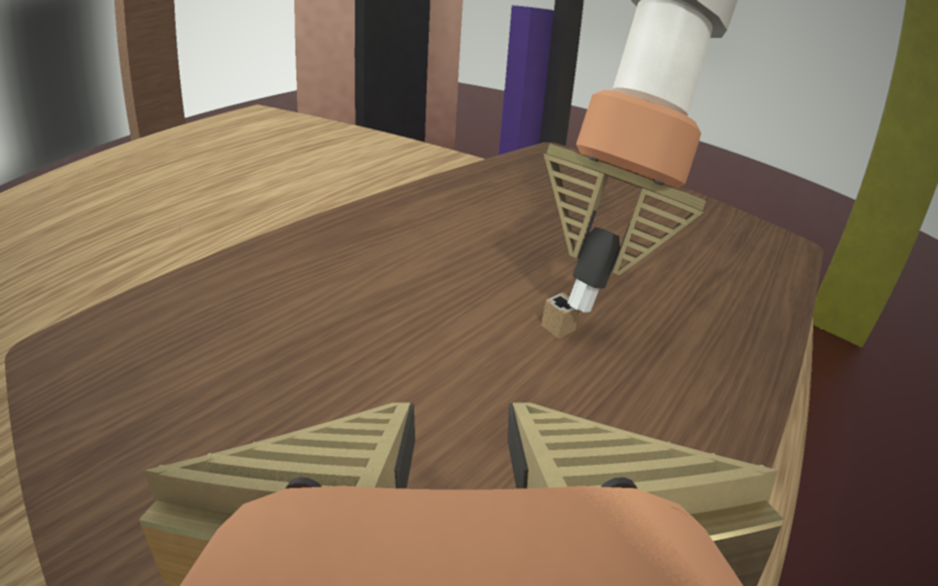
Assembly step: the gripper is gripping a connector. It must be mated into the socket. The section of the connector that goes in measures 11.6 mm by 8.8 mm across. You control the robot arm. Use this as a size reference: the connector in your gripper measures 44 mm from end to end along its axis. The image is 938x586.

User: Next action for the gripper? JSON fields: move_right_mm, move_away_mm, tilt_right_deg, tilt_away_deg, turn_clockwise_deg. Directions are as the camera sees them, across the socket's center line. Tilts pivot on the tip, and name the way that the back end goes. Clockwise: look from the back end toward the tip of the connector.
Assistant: {"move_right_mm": -8.7, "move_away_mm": 5.9, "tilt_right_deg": -8, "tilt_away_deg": -19, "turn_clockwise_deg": 1}
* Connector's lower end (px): (578, 307)
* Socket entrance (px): (563, 302)
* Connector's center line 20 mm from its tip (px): (591, 273)
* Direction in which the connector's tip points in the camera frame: [-0.29, 0.91, 0.29]
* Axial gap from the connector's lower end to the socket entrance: 3.0 mm
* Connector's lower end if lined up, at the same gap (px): (564, 298)
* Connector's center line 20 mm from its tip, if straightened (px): (586, 276)
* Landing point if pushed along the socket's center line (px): (577, 312)
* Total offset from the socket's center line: 10.5 mm
